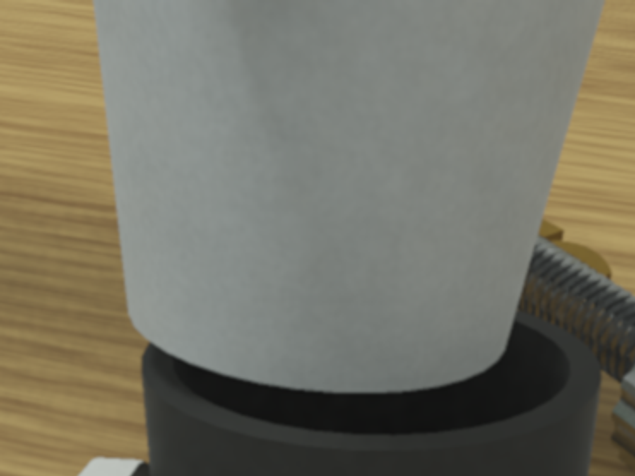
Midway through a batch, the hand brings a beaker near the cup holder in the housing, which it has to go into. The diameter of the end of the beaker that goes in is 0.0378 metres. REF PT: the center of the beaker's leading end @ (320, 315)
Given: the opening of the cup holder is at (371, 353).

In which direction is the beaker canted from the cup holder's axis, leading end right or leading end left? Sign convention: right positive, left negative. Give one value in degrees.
-4.8
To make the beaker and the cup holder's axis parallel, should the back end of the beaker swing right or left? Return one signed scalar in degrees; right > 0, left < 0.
-4.8
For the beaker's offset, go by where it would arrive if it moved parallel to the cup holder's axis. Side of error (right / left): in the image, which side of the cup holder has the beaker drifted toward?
Left
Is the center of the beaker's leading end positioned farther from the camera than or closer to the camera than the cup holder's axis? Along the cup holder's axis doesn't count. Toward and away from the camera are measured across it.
farther
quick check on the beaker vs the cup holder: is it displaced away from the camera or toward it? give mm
away from the camera, 1 mm
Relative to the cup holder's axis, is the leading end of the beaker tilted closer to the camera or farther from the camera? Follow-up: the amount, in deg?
farther, 1.6 degrees
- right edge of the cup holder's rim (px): (567, 356)
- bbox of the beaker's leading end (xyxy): [130, 258, 504, 392]
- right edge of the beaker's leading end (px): (503, 333)
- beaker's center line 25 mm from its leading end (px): (343, 47)
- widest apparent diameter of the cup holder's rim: 397 px
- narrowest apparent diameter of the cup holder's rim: 138 px
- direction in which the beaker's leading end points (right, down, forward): [-0.11, 0.86, 0.49]
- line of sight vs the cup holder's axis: 70.1 degrees
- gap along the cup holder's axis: 4 mm
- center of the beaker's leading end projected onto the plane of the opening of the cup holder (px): (320, 349)
